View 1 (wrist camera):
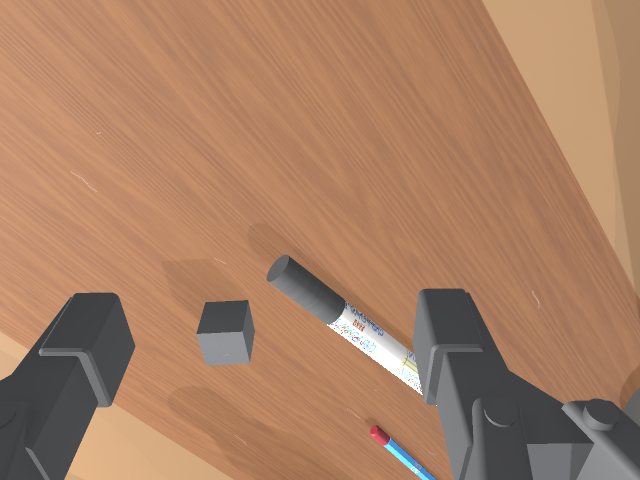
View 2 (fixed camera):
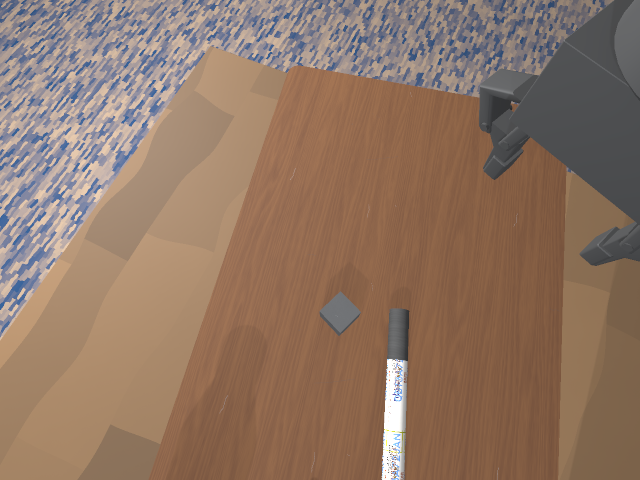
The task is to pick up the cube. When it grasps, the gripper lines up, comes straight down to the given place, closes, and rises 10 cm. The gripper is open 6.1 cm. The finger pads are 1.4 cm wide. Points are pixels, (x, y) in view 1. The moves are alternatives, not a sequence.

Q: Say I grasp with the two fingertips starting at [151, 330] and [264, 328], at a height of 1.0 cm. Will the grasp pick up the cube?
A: Yes.

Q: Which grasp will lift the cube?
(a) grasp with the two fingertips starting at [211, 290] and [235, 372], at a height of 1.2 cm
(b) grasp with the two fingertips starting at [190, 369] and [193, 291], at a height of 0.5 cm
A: (a)

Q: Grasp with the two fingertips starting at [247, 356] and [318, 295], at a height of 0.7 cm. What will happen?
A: A finger hits the marker on the way in.

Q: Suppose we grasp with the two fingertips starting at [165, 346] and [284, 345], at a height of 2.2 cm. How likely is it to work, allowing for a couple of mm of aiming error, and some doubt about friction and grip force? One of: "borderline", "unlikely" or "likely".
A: borderline

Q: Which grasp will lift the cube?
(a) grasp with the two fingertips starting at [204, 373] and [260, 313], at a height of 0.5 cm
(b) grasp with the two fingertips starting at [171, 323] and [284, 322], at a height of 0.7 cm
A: (b)

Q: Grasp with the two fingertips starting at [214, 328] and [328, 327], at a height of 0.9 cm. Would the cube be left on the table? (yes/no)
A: yes

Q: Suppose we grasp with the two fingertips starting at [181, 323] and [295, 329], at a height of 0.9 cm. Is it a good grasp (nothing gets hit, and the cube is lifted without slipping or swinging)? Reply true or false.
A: true

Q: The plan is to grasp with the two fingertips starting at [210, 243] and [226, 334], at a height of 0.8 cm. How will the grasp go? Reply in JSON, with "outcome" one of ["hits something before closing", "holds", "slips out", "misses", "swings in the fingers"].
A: {"outcome": "hits something before closing"}
